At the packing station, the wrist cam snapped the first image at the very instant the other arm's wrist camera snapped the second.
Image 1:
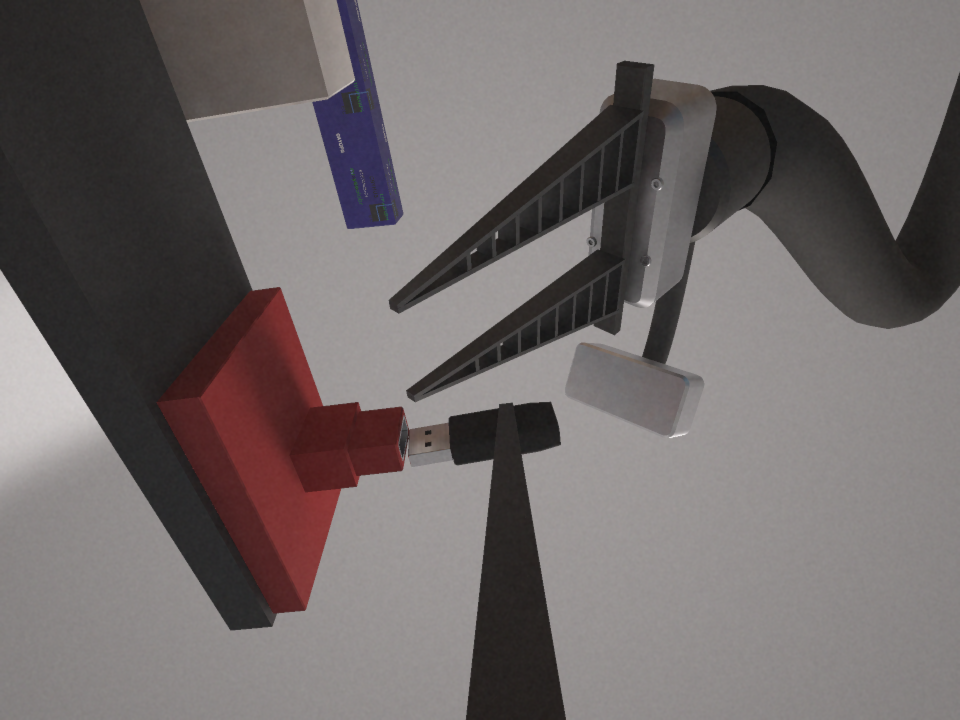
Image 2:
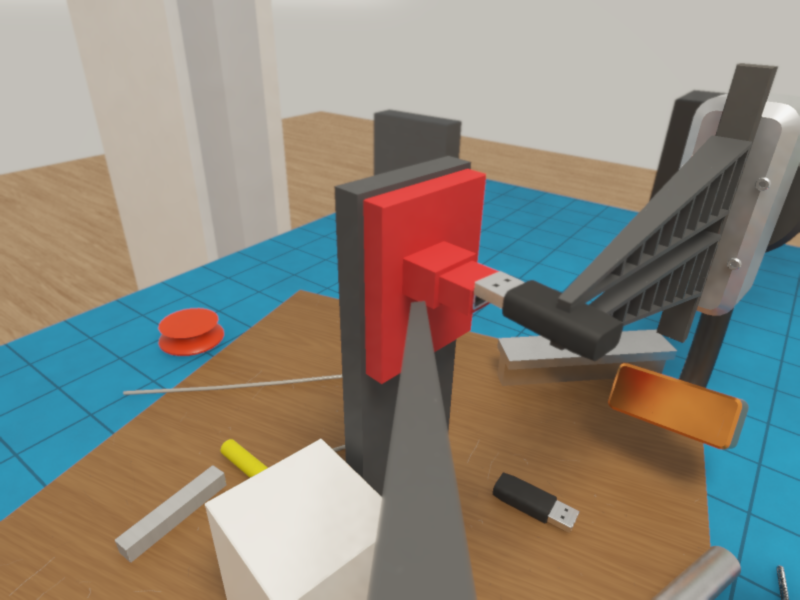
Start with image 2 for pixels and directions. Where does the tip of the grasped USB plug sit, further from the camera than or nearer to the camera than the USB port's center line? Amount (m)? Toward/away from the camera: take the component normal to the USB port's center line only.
nearer, 0.004 m

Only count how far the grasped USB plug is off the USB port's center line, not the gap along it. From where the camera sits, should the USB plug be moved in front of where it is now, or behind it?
behind
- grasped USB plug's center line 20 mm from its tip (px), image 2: (539, 308)
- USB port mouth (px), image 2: (486, 294)
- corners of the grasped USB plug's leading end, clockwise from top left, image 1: (408, 428), (412, 440), (411, 467), (407, 455)
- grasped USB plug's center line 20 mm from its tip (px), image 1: (479, 436)
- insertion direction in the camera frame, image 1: [-0.99, 0.12, 0.07]
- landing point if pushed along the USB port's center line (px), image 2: (485, 281)
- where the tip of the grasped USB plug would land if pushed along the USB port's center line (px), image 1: (407, 448)
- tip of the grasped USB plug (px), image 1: (410, 447)
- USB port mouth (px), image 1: (403, 437)
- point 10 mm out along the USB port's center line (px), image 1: (438, 433)

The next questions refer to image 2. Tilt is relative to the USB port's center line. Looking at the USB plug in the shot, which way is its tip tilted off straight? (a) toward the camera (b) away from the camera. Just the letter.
b

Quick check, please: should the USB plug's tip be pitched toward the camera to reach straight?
Yes

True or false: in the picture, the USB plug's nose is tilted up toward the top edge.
True
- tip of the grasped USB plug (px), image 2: (486, 282)

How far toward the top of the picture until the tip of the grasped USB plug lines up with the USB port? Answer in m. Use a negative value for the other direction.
-0.004

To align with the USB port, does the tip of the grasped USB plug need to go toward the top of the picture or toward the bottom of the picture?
down
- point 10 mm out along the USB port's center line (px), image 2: (512, 306)

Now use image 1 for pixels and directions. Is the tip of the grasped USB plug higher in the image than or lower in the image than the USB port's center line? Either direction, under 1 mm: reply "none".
lower

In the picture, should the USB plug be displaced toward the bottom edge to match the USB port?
No
